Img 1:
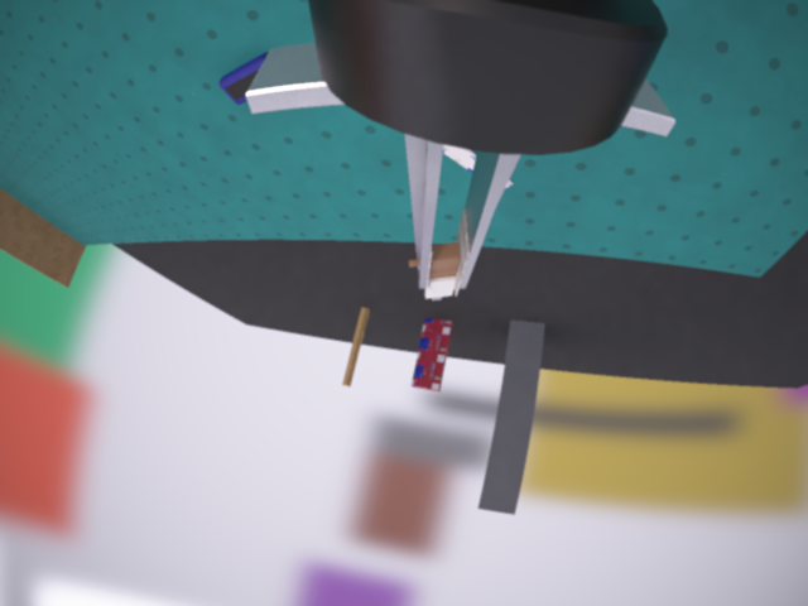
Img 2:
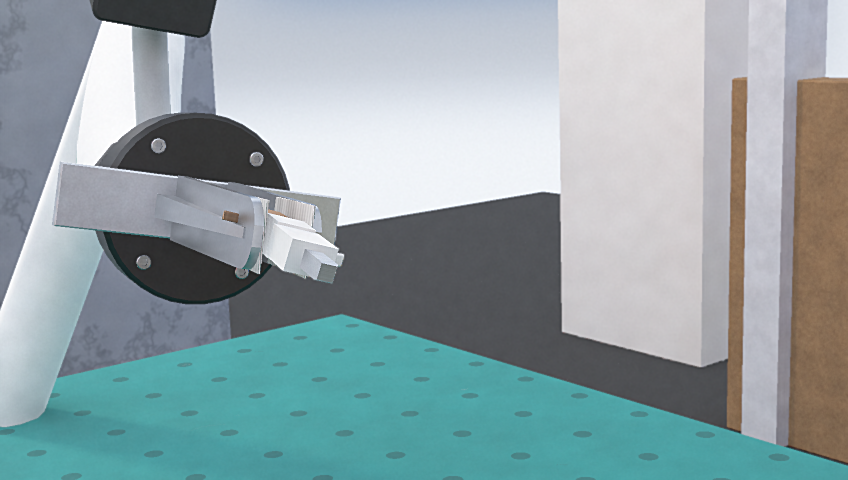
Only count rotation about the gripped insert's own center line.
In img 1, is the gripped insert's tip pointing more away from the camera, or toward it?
away
